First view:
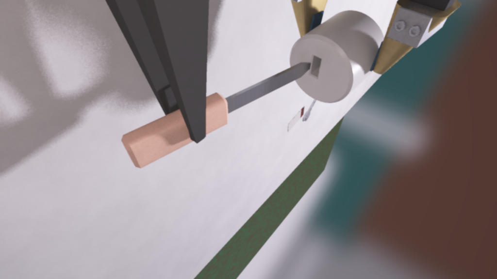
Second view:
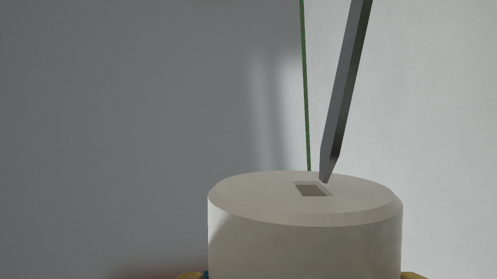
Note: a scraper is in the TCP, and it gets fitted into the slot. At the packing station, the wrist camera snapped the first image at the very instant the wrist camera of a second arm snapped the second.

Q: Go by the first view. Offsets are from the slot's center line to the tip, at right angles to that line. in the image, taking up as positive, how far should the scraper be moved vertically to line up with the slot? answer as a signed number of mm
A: -3.0 mm
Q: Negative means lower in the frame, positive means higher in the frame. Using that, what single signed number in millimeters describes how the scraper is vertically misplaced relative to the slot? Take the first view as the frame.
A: +3.0 mm
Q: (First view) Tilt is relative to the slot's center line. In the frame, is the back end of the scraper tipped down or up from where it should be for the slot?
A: up
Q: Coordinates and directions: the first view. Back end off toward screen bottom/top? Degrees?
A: Toward screen top, 9.1°
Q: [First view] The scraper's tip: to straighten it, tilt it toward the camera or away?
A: Away, by 5.6°.
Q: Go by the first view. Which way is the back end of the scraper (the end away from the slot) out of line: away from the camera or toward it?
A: Away from the camera
